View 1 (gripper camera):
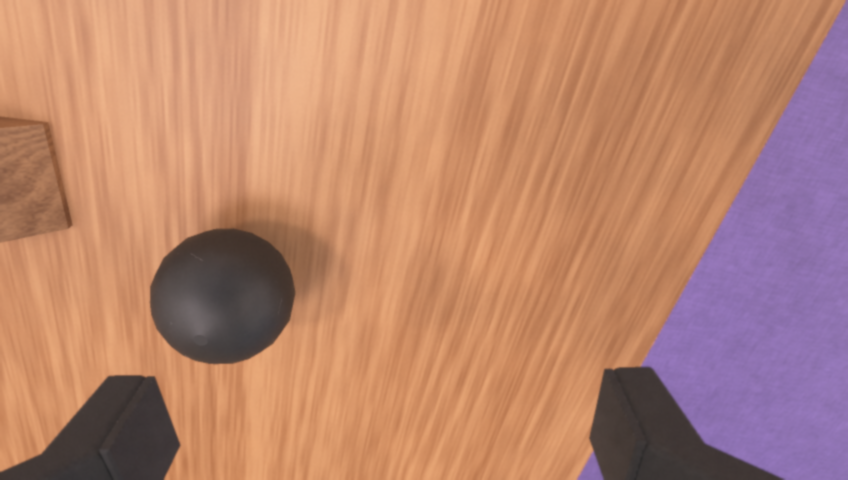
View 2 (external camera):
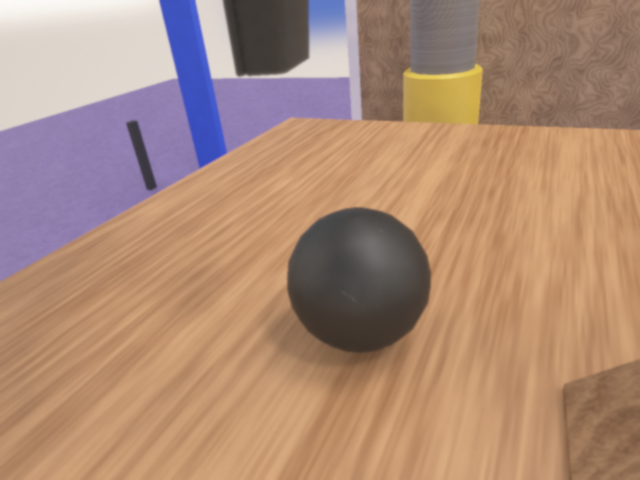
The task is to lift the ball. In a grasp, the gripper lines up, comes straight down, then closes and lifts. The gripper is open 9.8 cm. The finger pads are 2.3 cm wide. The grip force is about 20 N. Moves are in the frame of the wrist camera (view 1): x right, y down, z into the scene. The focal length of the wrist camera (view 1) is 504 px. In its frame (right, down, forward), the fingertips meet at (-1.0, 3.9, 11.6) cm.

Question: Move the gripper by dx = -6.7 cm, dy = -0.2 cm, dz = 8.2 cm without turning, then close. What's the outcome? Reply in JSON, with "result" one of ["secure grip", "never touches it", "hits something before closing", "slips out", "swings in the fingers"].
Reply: {"result": "secure grip"}

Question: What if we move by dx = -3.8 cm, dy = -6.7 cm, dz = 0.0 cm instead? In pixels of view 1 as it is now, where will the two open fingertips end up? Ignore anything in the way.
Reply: (3, 119) and (429, 112)

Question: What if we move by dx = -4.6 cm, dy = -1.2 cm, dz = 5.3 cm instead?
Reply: (113, 321) and (405, 316)

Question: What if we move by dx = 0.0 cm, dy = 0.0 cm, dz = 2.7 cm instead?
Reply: (216, 379) and (563, 373)

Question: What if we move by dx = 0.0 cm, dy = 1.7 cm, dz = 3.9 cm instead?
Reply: (233, 424) and (552, 419)

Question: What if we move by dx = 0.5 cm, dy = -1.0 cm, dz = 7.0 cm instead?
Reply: (280, 318) and (545, 314)

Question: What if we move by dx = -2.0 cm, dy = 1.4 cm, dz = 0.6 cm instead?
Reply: (97, 458) and (502, 451)

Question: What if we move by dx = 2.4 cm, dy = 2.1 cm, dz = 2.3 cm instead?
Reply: (300, 456) and (654, 450)
